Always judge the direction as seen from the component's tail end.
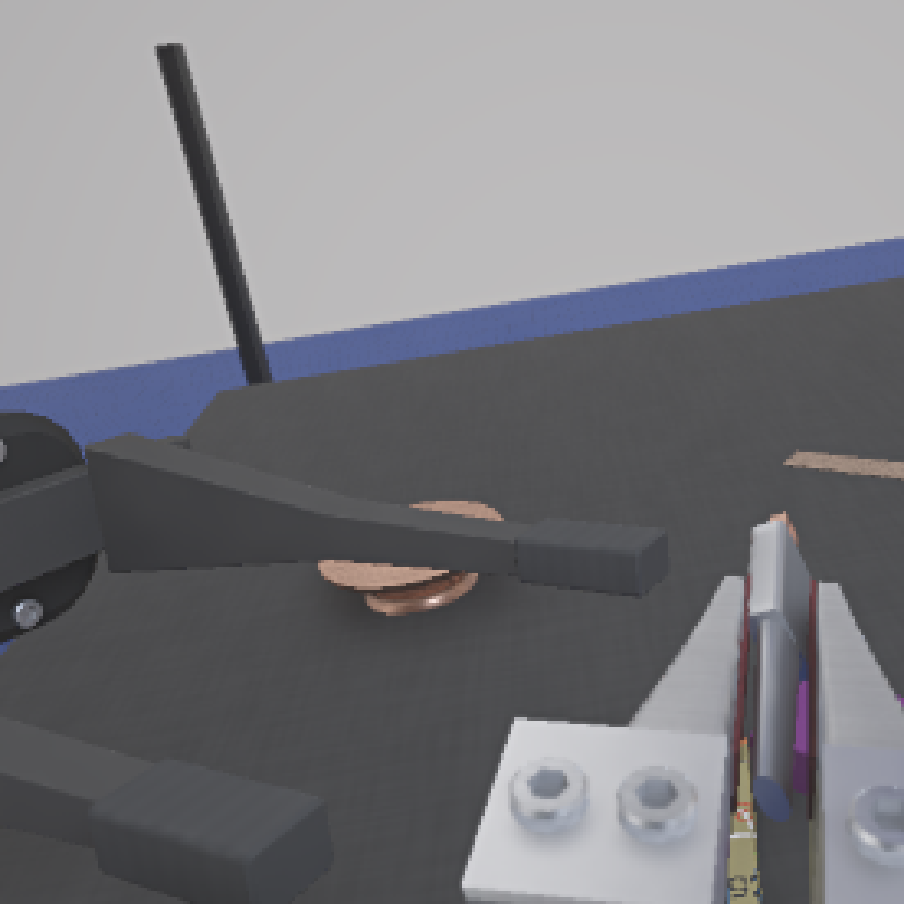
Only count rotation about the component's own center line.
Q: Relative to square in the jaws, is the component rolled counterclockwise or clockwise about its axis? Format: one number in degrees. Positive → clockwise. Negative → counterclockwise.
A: -23
